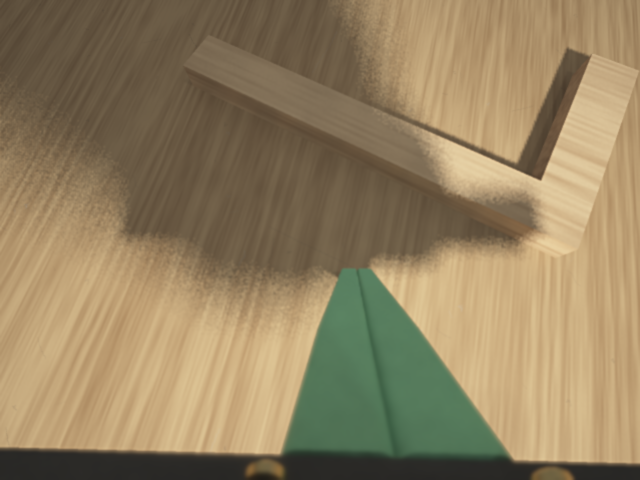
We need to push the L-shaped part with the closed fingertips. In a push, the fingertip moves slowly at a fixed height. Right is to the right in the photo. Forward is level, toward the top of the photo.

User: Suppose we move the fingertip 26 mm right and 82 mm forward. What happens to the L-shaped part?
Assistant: It slides, and turns clockwise by about 25° (seen from above).
